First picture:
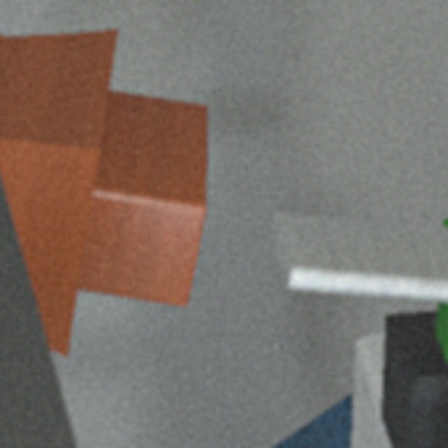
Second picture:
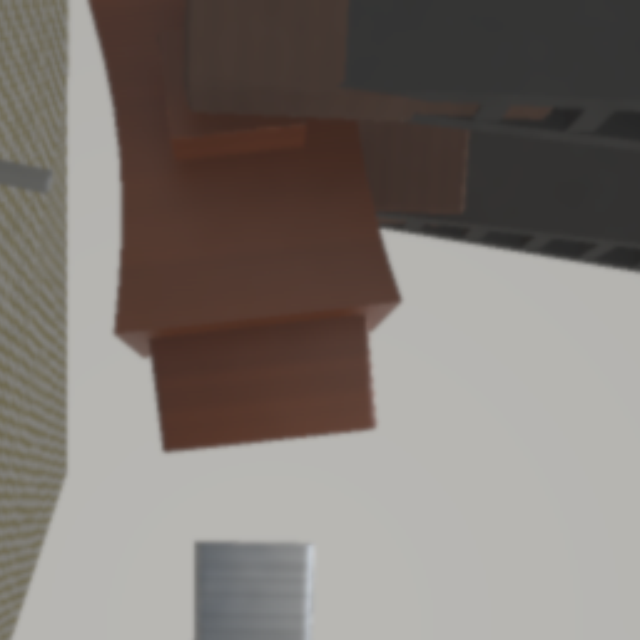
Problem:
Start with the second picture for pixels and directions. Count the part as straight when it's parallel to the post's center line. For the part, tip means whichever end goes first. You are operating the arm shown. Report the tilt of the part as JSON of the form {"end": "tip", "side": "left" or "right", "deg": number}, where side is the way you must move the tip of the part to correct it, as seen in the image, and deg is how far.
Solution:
{"end": "tip", "side": "left", "deg": 7}

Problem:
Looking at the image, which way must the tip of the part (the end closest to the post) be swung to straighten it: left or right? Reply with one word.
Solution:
left

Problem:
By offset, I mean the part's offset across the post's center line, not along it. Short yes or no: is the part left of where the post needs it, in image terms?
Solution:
No

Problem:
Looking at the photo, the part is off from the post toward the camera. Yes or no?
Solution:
No

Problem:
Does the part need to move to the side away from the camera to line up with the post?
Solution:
No

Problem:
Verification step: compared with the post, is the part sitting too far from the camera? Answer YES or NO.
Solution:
YES
